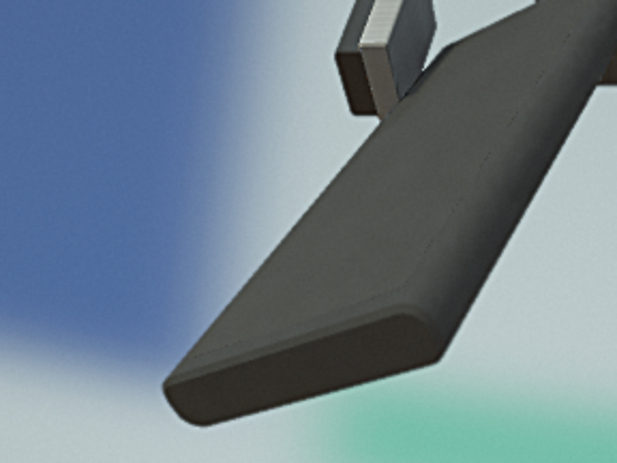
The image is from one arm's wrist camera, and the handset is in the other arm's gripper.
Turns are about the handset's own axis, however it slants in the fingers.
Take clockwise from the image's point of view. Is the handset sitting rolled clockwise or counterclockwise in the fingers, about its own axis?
Counterclockwise
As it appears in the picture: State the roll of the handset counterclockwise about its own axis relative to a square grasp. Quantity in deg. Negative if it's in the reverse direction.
22.2
